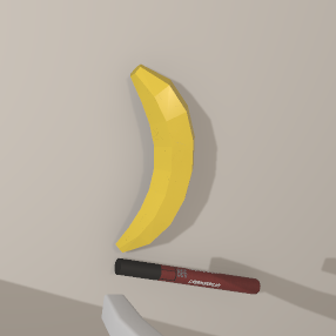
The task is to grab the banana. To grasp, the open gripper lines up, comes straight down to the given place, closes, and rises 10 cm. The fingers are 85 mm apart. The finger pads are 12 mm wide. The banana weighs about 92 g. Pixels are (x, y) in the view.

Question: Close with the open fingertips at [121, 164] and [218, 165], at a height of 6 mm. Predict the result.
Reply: It's held firmly, and lifts cleanly.
